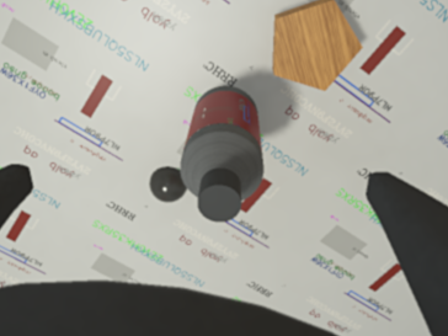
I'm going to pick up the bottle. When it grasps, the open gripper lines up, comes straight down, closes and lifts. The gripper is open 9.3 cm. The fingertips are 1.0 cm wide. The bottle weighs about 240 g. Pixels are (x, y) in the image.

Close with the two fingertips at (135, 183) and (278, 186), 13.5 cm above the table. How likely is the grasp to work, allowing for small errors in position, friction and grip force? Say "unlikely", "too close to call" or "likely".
too close to call
